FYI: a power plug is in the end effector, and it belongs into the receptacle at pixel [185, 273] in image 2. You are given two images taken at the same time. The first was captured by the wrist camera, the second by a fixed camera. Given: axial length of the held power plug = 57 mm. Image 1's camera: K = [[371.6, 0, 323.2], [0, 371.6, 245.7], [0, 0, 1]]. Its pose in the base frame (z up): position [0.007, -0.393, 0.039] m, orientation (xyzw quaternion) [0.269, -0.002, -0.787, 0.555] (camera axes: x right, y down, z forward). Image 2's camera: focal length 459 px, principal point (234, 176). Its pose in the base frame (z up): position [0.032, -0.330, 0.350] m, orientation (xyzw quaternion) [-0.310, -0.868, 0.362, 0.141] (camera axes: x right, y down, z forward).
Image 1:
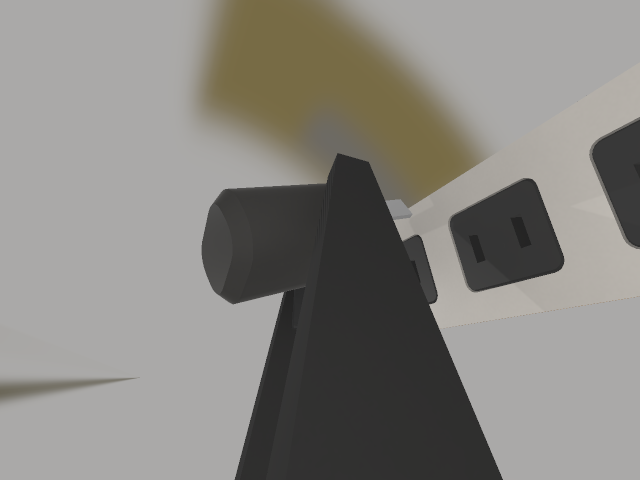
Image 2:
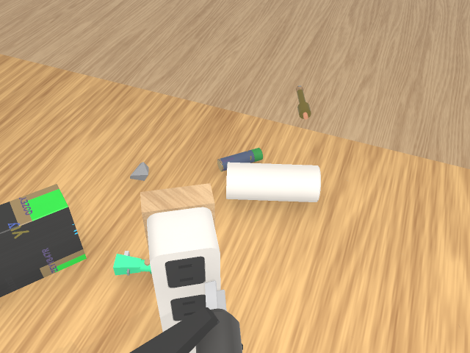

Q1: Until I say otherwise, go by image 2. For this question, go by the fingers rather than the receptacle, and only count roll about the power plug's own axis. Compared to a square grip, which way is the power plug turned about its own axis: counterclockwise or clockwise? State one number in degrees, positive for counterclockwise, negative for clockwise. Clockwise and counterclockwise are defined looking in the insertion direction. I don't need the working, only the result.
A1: 0
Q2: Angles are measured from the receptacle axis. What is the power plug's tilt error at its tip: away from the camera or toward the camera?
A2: The tip is off by 6° toward the camera.
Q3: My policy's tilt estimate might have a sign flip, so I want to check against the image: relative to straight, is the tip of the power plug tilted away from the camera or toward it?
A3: The tip is tilted toward the camera.
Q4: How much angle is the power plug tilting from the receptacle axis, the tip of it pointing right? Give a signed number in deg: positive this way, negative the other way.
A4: 6
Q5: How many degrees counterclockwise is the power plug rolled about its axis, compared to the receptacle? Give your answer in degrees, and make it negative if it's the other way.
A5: 23
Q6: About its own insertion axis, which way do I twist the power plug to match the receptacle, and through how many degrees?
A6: Clockwise, through 23 degrees.
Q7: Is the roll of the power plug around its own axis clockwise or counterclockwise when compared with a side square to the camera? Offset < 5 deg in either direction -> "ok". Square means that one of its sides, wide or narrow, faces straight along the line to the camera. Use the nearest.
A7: Counterclockwise
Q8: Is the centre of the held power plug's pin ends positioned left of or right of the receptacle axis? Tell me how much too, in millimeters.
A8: Right, 15 mm
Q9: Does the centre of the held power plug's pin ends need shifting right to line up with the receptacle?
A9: No
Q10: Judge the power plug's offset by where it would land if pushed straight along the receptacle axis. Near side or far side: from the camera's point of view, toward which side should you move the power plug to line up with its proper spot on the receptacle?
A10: Near side
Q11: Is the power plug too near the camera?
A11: No
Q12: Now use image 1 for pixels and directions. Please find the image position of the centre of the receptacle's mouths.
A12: (402, 276)
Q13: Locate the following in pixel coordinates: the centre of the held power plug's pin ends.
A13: (395, 223)
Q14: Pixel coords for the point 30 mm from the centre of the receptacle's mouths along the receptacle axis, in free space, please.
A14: (321, 288)
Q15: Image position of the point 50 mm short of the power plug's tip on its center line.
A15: (244, 246)
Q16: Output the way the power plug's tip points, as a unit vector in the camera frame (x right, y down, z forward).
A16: [0.81, -0.14, 0.57]
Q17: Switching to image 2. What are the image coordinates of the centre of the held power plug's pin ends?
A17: (214, 286)
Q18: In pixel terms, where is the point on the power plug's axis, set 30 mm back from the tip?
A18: (218, 339)
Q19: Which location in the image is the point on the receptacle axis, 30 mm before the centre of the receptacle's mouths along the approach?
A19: (193, 322)
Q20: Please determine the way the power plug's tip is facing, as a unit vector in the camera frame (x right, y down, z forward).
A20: [-0.09, -0.77, 0.63]
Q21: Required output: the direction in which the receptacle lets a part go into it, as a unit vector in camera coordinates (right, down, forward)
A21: [-0.19, -0.69, 0.70]
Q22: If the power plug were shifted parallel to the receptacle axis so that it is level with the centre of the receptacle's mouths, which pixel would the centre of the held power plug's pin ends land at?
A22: (213, 278)
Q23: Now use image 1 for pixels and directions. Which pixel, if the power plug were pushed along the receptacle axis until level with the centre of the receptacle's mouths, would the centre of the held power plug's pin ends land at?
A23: (408, 222)
